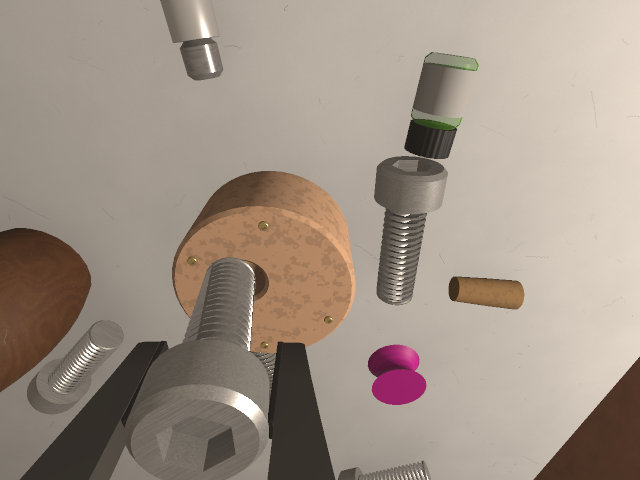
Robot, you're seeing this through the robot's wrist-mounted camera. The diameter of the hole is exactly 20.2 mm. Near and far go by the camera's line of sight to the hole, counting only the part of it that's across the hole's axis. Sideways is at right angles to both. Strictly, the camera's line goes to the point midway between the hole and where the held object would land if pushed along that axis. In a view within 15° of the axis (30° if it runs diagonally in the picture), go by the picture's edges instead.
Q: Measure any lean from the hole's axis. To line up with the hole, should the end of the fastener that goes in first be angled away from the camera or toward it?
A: toward
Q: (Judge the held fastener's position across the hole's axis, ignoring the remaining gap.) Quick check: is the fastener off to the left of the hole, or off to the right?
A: It's off to the left.
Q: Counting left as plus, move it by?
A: -4.8 mm
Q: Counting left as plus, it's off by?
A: 4.8 mm
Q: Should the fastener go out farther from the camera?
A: Yes
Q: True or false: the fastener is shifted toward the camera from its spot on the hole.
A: True
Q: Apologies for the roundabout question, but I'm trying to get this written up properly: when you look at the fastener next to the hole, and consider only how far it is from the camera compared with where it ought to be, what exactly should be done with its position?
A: Move it farther from the camera
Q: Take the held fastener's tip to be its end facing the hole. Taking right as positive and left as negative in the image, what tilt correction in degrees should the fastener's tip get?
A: 4°
